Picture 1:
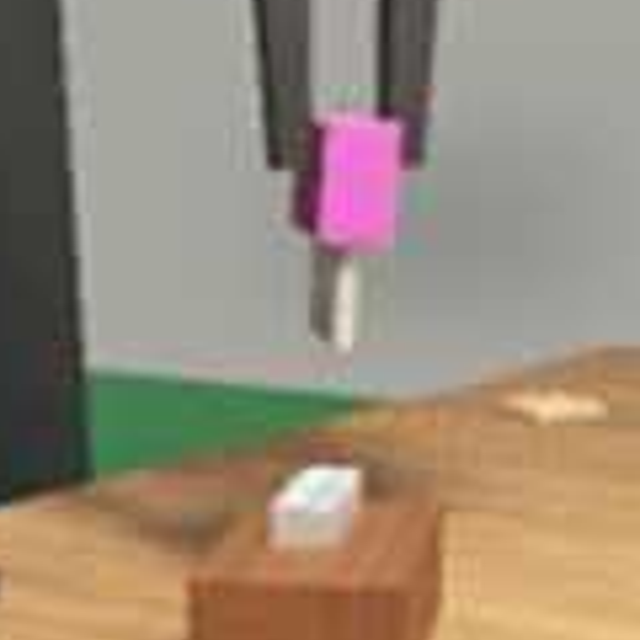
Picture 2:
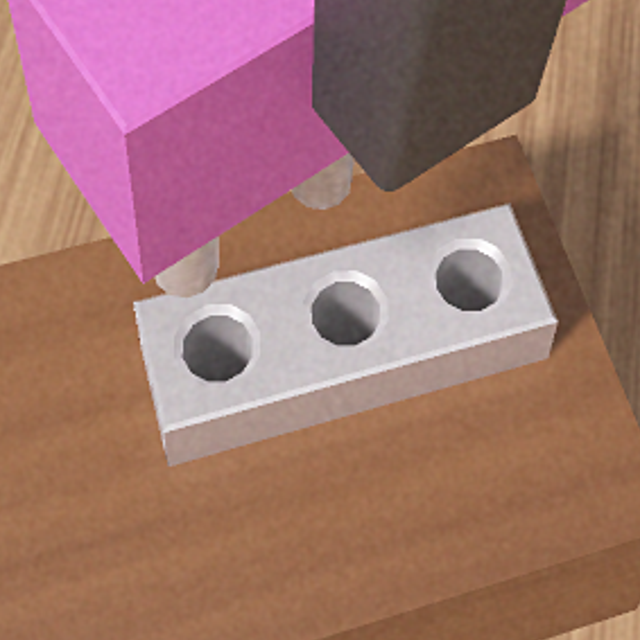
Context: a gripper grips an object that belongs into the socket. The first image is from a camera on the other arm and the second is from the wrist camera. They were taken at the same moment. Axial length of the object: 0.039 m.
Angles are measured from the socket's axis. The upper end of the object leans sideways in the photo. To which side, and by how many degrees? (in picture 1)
Right, 5°

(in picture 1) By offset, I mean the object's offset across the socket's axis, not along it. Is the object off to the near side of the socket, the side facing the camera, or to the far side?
near

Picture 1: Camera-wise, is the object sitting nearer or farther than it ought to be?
nearer

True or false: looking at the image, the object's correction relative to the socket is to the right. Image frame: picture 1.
False

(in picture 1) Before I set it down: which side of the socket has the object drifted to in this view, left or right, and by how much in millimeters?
Right, 2 millimeters
